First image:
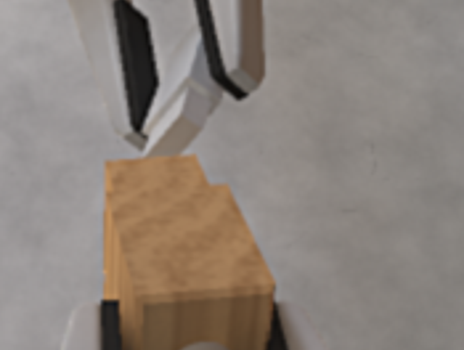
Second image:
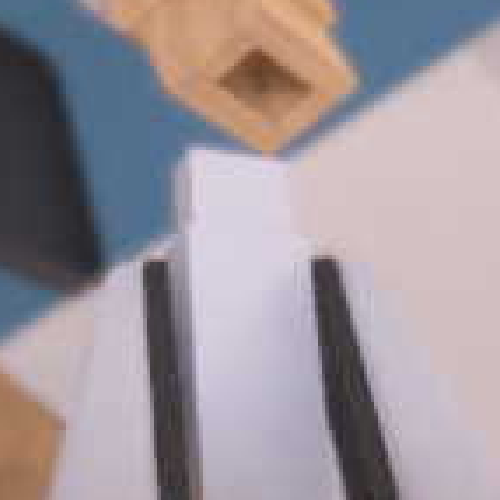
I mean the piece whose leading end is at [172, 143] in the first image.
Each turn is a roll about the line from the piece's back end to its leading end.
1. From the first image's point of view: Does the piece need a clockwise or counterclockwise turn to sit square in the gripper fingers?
Clockwise

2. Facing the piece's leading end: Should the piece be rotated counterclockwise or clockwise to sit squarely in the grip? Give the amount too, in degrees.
18° clockwise
